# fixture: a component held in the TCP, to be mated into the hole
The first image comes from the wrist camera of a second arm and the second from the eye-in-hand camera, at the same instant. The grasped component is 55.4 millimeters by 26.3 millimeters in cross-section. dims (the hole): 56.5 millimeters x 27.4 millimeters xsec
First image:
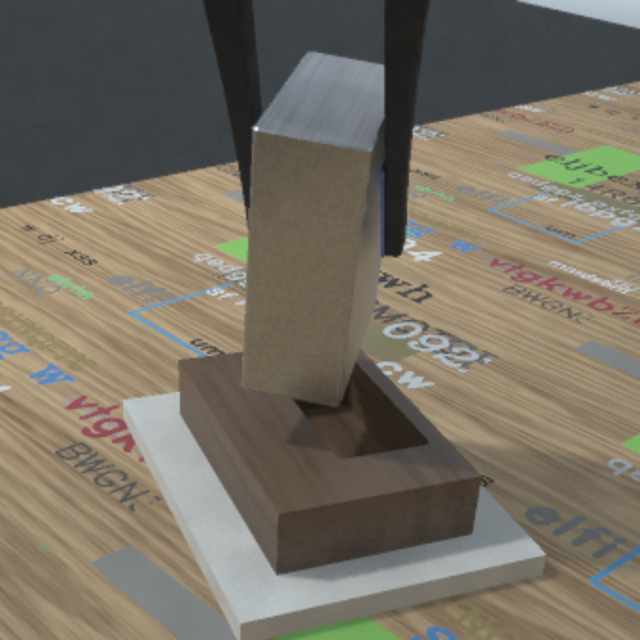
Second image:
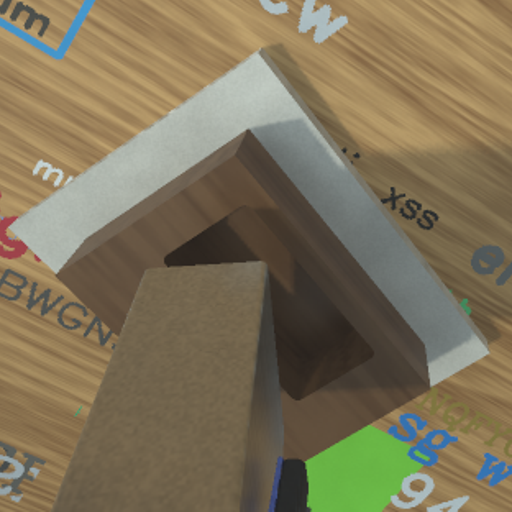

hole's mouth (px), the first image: [345, 403]
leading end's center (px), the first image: [312, 344]
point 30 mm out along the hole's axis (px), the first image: [351, 304]
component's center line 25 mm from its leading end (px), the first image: [320, 262]
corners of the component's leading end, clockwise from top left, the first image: [290, 290], [373, 306], [337, 407], [242, 388]
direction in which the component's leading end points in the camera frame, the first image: [-0.12, 0.72, 0.69]
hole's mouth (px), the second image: [273, 308]
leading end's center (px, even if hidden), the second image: [220, 358]
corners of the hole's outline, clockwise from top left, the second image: [160, 259], [246, 202], [377, 354], [296, 402]
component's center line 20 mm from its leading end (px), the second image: [206, 431]
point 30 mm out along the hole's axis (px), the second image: [254, 392]
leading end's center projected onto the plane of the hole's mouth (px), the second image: [234, 313]
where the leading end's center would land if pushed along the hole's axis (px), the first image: [309, 400]

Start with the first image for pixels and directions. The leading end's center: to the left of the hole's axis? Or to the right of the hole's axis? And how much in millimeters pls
10 mm left

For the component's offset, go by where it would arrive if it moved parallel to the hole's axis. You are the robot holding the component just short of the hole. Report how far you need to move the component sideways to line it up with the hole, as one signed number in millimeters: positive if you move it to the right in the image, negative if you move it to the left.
+10 mm

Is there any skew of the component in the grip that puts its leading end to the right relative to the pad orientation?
no

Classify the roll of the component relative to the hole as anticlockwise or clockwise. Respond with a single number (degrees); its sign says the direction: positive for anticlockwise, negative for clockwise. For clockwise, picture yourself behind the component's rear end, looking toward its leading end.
-34

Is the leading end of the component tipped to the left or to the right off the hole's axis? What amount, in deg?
3 deg left

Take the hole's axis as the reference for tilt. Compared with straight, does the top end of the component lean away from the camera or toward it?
toward
